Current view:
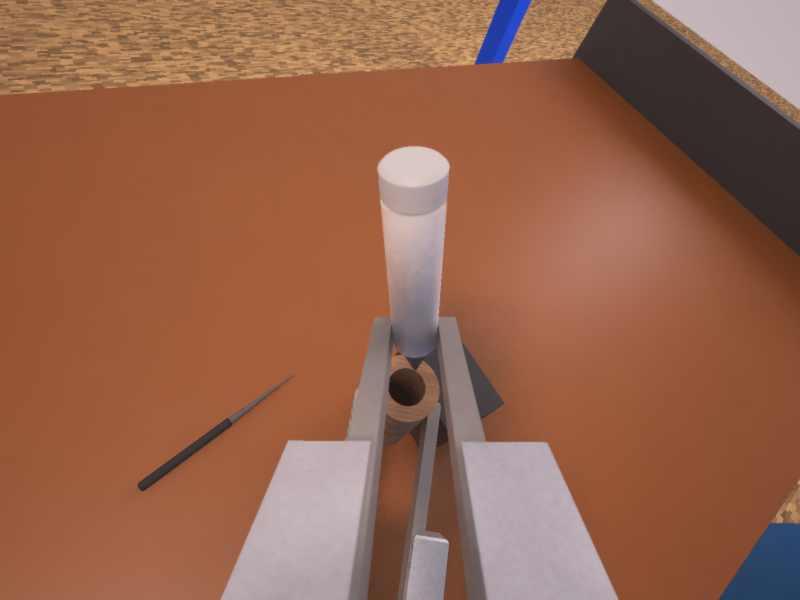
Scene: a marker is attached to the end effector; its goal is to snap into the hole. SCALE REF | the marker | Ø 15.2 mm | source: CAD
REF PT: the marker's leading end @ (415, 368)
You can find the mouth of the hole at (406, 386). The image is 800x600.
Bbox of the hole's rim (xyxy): [387, 368, 425, 406]
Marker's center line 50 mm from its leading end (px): (414, 282)
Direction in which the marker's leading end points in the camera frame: [0.04, 0.64, 0.77]
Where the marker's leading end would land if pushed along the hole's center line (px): (401, 387)
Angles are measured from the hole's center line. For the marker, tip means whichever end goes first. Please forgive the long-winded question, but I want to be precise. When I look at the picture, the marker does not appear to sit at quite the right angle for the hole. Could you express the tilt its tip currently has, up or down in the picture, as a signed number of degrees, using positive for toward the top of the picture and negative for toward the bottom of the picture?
-9°
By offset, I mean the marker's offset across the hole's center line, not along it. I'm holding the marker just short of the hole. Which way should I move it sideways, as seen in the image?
Right.
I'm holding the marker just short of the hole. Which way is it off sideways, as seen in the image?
Left.
